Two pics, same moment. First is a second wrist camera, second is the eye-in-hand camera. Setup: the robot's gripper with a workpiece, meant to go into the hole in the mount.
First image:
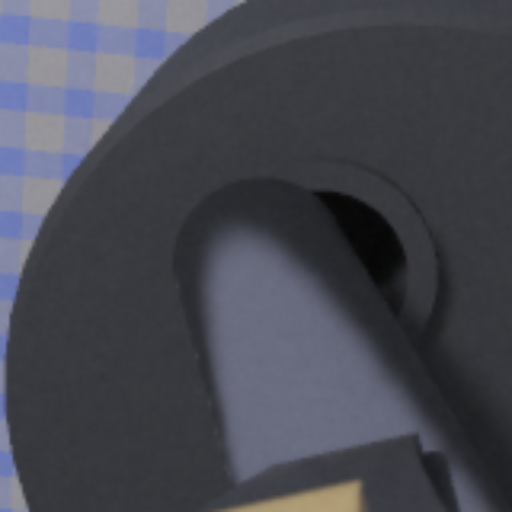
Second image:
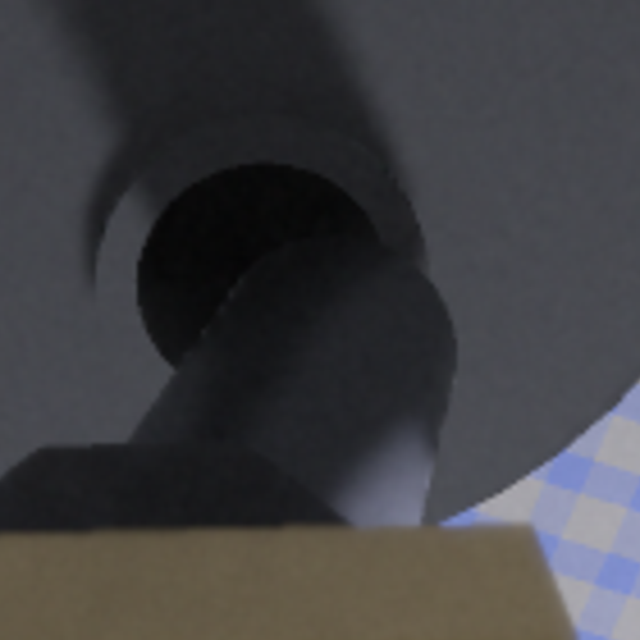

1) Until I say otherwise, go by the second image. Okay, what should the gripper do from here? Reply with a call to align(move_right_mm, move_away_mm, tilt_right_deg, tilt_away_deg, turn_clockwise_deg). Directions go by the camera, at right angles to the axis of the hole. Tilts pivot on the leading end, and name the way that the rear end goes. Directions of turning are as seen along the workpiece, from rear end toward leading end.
align(-5.3, -6.5, 10, 8, 0)
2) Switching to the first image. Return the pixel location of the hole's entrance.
[319, 276]
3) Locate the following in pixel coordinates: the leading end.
[259, 260]
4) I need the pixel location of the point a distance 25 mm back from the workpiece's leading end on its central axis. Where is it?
[289, 331]
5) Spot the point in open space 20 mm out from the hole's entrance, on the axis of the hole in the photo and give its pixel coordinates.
[311, 325]
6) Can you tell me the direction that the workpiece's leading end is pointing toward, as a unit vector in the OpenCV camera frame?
[-0.21, -0.35, 0.91]
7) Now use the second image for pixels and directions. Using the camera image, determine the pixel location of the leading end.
[335, 352]
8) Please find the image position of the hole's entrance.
[262, 284]
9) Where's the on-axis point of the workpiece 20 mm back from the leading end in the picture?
[308, 412]
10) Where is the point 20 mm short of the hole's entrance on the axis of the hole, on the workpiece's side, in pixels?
[276, 360]
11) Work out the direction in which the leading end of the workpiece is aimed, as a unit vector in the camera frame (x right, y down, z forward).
[0.22, -0.20, 0.96]
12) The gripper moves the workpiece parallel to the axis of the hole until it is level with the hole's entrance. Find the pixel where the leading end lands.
[330, 335]
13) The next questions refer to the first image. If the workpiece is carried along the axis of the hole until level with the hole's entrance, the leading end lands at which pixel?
[262, 250]
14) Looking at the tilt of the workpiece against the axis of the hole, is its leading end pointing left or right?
left
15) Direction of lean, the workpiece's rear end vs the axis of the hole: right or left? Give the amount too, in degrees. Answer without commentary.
13° right
